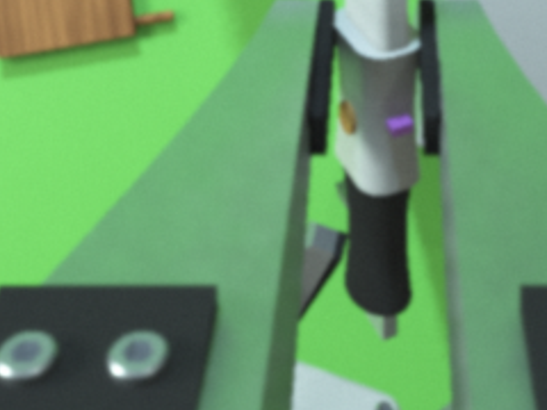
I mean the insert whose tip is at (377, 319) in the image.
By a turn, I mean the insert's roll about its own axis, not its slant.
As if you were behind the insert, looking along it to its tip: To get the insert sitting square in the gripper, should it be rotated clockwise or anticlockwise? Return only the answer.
Clockwise
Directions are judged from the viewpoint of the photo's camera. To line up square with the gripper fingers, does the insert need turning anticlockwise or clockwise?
Clockwise
